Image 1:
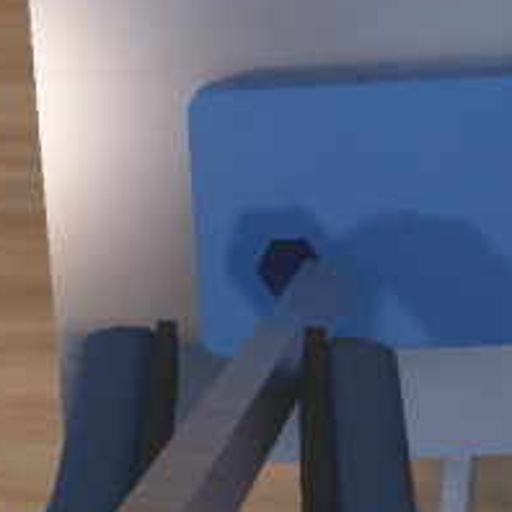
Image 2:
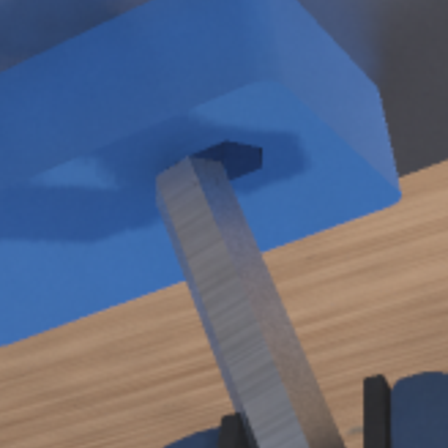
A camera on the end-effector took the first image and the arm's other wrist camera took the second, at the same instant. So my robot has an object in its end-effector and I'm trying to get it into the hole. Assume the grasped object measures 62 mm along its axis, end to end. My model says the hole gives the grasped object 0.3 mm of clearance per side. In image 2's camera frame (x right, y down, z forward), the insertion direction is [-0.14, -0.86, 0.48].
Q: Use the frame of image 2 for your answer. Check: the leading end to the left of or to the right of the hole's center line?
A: Left
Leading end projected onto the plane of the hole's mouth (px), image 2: (185, 166)

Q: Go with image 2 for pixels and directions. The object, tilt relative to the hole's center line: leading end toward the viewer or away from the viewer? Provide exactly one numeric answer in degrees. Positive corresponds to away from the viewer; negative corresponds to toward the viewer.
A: 8

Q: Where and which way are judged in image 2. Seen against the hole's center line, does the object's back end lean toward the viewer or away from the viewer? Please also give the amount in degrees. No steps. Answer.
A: 8° toward
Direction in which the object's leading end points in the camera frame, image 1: [0.30, -0.14, 0.94]
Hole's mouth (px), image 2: (226, 161)
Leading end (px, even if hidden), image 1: (322, 287)

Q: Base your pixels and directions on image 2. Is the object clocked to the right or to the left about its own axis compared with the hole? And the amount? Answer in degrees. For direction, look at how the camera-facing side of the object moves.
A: 5° right

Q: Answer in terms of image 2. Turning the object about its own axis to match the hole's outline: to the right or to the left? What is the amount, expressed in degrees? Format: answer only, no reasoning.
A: 5° left
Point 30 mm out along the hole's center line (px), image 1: (302, 354)
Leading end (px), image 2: (186, 178)
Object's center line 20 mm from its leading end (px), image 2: (251, 337)
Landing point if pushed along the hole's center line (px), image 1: (321, 284)
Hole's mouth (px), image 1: (290, 268)
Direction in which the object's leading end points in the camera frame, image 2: [-0.36, -0.74, 0.57]

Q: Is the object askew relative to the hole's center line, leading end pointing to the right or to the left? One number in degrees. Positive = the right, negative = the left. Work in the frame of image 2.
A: -13

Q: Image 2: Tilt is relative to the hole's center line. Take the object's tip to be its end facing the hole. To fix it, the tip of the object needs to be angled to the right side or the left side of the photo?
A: It needs to be angled to the right side.
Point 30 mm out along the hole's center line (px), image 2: (264, 443)
